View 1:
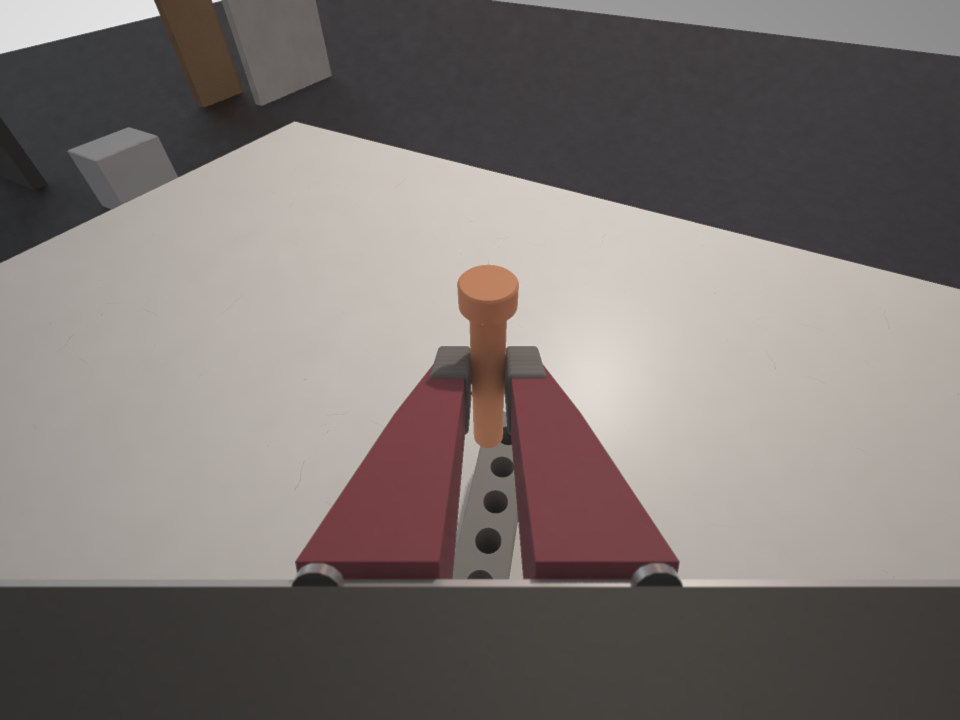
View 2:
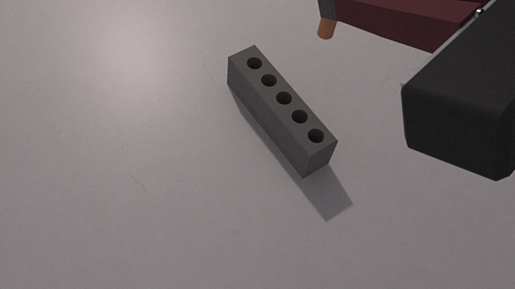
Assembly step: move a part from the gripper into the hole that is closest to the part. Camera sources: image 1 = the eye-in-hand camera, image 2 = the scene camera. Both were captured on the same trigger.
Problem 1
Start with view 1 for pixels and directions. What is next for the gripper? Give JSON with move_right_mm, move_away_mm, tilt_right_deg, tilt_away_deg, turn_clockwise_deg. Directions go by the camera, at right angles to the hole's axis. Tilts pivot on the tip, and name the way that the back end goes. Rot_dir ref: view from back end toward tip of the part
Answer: {"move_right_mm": 0.0, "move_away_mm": 1.3, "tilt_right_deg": 0, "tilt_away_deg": 0, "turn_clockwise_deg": 0}
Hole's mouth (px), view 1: (488, 540)
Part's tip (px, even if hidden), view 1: (488, 437)
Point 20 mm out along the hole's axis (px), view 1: (488, 521)
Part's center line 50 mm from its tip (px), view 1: (488, 323)
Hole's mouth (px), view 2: (299, 116)
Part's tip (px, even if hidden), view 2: (324, 34)
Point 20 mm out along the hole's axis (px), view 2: (304, 100)
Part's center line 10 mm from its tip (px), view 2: (328, 22)
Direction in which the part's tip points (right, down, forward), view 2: [-0.08, 0.51, 0.86]
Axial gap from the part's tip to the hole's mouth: 85 mm
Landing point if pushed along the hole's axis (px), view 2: (301, 117)
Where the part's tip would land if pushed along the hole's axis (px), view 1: (488, 543)
